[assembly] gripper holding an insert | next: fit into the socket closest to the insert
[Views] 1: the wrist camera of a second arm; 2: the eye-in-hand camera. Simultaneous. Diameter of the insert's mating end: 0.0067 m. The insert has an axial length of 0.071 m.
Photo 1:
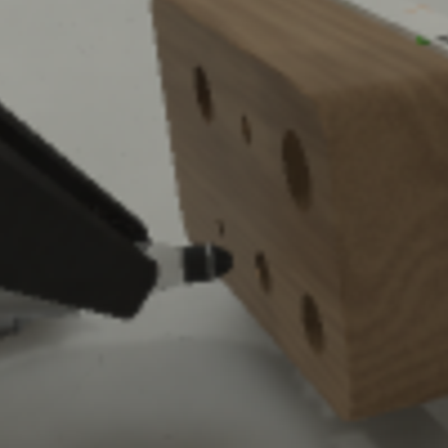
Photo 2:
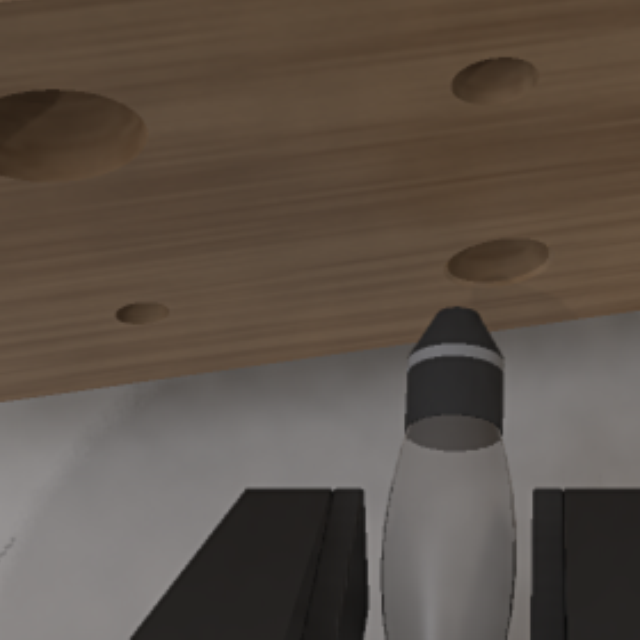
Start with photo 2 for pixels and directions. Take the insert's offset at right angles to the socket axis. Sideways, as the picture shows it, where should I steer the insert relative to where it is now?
Further right
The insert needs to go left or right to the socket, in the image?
Right
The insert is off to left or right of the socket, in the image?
Left
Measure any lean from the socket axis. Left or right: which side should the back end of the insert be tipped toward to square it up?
Right
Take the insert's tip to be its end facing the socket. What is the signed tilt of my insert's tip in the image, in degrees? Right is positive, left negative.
9°
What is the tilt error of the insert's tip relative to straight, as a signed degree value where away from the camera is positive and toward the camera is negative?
+3°
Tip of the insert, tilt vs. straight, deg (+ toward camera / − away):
-3°
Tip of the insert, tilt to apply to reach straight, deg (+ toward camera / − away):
3°
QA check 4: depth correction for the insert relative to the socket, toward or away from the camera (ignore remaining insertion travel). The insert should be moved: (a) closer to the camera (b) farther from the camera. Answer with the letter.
b
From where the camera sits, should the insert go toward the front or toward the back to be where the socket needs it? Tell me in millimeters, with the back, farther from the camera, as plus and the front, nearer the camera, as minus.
+2 mm
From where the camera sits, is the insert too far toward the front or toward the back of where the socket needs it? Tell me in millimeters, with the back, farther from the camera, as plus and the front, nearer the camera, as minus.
-2 mm
